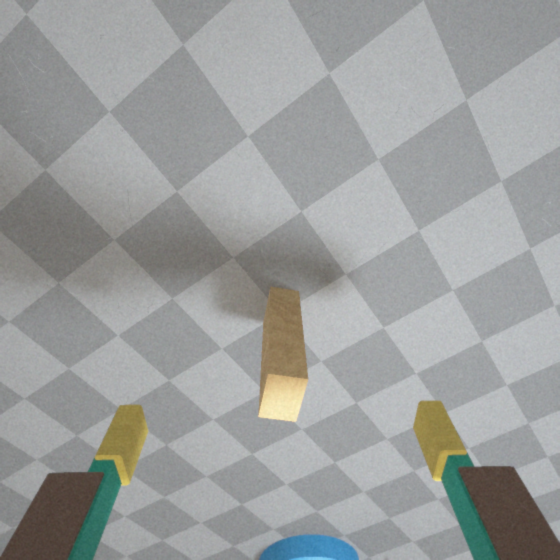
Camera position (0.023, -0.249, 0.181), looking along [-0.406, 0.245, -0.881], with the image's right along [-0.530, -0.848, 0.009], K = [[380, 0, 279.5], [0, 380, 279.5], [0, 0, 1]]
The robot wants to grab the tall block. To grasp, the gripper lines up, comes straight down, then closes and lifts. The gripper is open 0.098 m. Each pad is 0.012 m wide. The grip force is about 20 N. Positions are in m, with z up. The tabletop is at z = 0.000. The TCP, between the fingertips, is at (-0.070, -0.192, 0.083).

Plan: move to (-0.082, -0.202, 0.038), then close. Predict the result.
It's held firmly, and lifts cleanly.

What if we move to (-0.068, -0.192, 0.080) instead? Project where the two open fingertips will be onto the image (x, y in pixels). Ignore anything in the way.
(144, 408) and (410, 405)

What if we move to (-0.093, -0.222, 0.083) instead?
(250, 423) and (516, 419)

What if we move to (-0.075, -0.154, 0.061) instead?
(103, 419) and (323, 416)

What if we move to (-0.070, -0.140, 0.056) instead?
(77, 415) and (291, 412)

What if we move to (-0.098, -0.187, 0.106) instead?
(169, 528) and (455, 523)

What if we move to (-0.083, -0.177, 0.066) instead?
(151, 417) and (381, 414)

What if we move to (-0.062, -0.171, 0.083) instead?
(86, 426) and (353, 422)

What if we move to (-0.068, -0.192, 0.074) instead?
(149, 396) and (407, 392)
